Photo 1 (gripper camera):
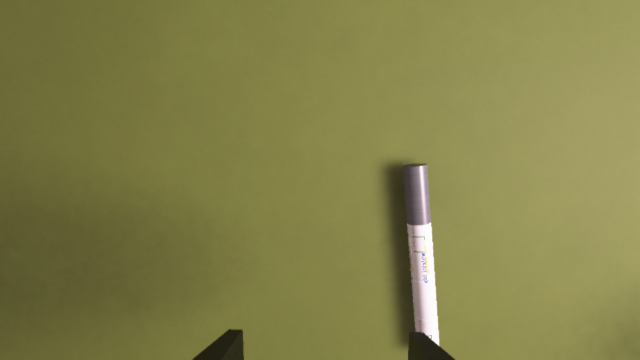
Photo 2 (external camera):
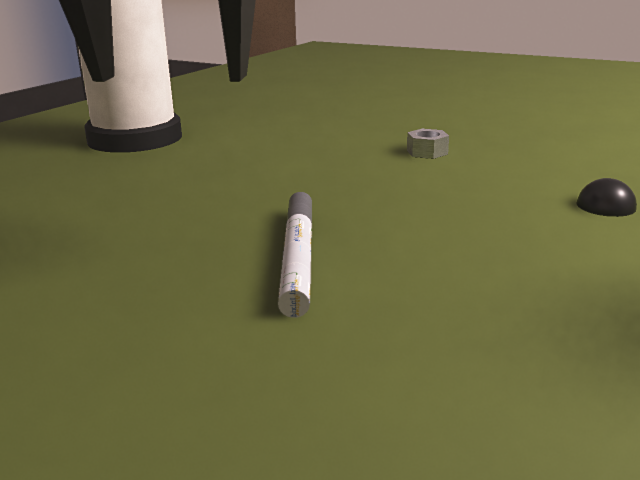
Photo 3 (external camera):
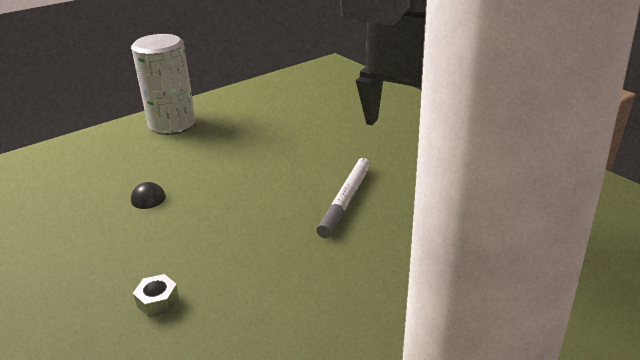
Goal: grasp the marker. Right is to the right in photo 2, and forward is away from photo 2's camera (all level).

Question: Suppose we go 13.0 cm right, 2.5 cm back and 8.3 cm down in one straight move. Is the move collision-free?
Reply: Yes
